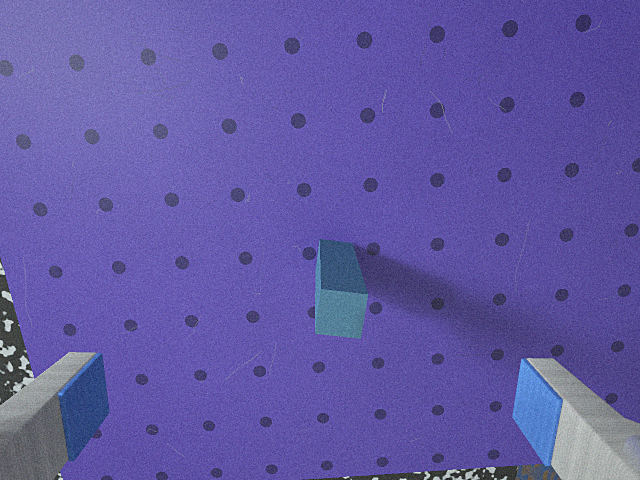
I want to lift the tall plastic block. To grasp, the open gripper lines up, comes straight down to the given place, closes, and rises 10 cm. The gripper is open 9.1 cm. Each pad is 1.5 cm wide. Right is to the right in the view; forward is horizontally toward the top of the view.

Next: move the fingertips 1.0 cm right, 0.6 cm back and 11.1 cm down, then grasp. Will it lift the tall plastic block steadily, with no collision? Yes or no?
No

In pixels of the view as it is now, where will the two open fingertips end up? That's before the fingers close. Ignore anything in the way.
[240, 259] and [430, 262]

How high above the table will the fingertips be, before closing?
6.6 cm

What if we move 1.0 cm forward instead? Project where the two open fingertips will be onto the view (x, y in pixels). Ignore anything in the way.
[100, 342] and [521, 348]

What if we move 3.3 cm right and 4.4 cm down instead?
[274, 303] and [555, 307]

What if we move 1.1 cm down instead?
[127, 357] and [496, 362]

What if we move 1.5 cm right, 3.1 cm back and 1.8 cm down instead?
[205, 441] and [526, 444]

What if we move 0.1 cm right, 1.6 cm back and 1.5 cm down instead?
[144, 404] and [487, 408]

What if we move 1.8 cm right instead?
[186, 382] and [594, 387]
